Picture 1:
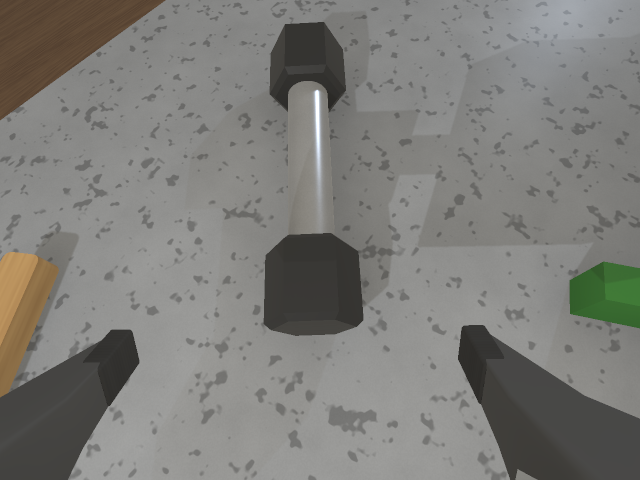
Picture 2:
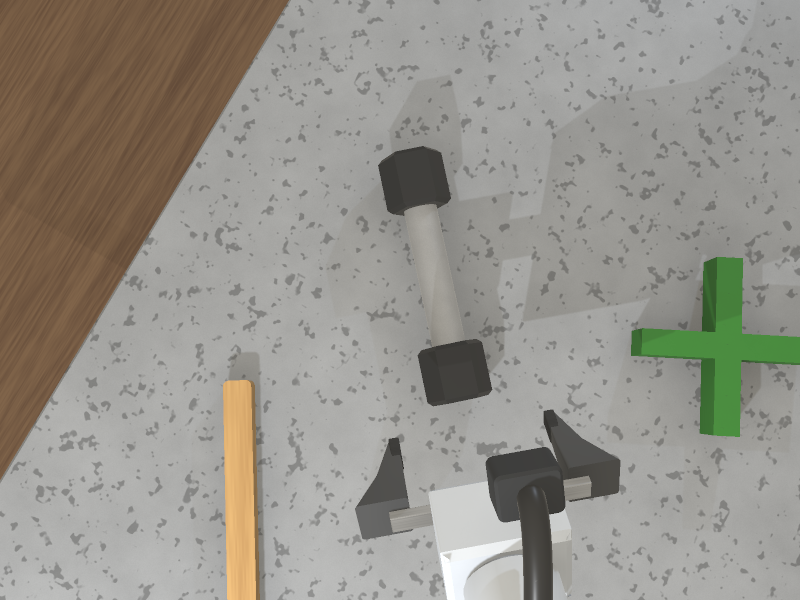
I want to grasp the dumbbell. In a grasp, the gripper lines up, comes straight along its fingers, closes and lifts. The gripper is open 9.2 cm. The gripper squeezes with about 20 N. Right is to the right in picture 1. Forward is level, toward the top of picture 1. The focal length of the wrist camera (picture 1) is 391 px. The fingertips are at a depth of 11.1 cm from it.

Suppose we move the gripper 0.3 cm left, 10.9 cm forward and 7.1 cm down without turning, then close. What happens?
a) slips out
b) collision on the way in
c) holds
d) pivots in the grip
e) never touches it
c
